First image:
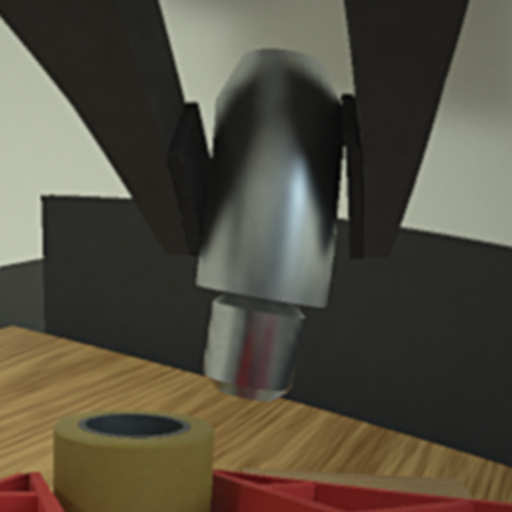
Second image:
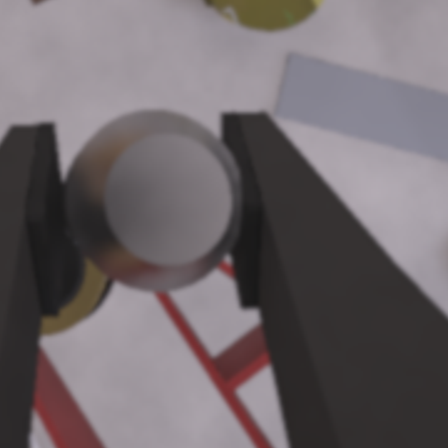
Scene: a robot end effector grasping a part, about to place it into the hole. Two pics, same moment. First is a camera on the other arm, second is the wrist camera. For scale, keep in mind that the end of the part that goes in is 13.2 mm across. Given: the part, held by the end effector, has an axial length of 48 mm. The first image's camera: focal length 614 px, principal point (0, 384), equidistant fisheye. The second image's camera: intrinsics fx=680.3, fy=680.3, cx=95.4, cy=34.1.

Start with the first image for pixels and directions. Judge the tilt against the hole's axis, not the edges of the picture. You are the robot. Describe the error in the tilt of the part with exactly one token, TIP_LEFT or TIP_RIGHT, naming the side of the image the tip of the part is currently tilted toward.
TIP_LEFT
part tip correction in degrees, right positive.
8
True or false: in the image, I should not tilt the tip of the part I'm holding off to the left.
True
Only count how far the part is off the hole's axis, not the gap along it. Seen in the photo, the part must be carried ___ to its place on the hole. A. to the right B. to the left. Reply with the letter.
B
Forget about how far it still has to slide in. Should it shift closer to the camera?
Yes
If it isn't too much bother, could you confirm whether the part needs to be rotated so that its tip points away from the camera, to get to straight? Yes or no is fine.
No
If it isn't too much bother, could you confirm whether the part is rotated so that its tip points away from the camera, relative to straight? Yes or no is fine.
Yes
